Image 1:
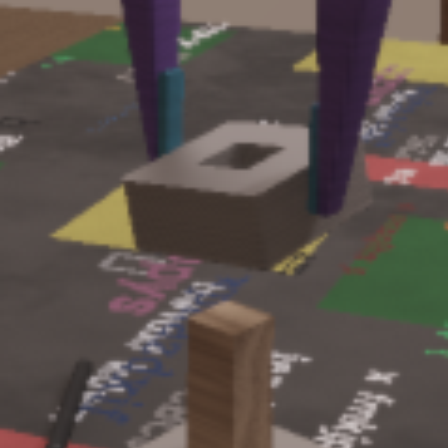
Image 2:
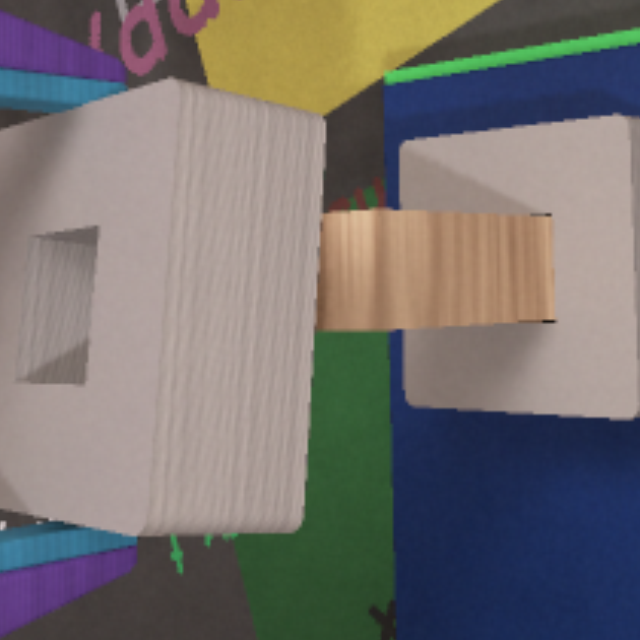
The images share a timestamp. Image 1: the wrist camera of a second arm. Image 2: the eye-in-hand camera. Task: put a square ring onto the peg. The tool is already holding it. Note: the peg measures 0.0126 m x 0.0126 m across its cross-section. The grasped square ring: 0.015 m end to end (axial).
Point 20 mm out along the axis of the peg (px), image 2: (191, 272)
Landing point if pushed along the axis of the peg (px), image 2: (347, 315)
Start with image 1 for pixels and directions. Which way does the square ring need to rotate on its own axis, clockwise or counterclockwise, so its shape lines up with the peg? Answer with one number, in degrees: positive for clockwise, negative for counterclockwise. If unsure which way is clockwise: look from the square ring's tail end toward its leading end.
1
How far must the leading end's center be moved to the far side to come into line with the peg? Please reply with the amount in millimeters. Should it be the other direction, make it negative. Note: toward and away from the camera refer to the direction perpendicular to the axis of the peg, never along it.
1.8
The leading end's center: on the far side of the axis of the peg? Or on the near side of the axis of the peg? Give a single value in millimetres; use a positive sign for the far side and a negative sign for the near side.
-1.8
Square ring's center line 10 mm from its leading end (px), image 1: (246, 179)
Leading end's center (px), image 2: (200, 321)
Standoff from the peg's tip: 20.3 mm
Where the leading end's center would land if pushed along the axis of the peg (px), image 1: (253, 320)
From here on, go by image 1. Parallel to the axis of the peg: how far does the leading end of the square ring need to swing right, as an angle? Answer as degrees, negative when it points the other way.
-10
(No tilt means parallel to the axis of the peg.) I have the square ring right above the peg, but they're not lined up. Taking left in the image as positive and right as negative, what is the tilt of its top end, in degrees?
10°
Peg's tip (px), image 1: (230, 317)
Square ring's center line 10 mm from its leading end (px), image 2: (106, 312)
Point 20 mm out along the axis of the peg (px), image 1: (231, 224)
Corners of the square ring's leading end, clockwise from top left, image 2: (121, 159), (330, 110), (305, 535), (92, 498)
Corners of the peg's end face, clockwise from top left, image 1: (187, 317), (227, 300), (274, 316), (234, 335)
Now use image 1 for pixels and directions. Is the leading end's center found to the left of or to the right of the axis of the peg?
Right
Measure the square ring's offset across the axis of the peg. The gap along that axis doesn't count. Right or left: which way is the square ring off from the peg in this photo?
It's off to the right.
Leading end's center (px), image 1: (254, 226)
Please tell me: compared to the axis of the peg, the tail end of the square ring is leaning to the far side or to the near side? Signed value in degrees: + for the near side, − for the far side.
1
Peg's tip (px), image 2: (335, 271)
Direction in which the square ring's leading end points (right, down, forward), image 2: [0.76, 0.14, 0.64]
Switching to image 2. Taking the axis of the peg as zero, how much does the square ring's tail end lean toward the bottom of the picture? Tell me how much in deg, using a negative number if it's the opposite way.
-7
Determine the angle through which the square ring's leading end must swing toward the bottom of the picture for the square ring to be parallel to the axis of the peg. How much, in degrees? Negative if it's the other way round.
-7
